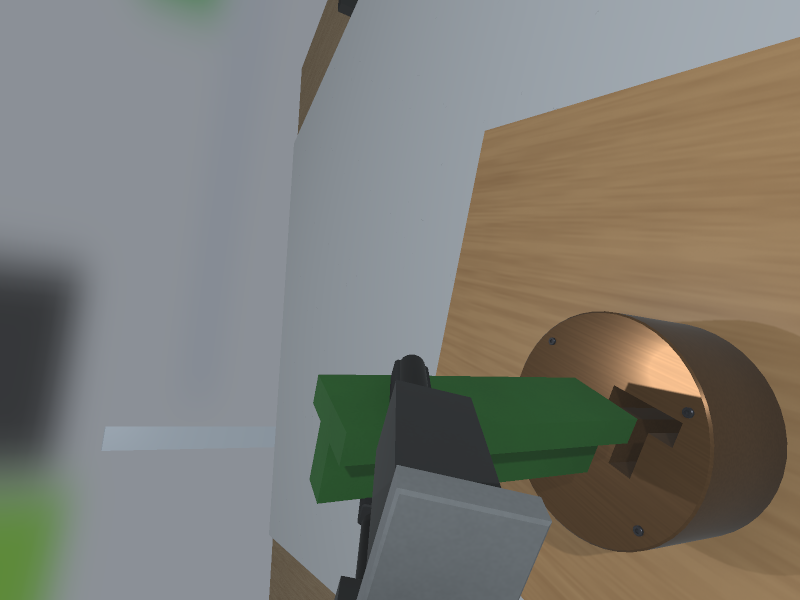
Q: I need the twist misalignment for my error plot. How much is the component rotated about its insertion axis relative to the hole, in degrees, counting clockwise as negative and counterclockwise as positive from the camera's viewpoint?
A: -3°
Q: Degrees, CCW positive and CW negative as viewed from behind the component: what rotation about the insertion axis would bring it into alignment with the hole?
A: 3°
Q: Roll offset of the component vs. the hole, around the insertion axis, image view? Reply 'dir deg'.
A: cw 3
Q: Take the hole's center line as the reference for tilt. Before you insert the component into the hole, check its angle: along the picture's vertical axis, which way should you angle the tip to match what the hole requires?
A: Down
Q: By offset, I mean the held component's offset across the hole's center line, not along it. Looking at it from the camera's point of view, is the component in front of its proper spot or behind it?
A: behind
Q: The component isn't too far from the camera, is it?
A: Yes, it is.
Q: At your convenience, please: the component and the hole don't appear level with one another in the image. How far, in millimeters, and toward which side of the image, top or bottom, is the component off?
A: Toward the top, 3.0 mm
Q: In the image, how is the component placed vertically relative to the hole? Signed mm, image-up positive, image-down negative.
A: +3.0 mm
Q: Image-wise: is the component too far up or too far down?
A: Too far up
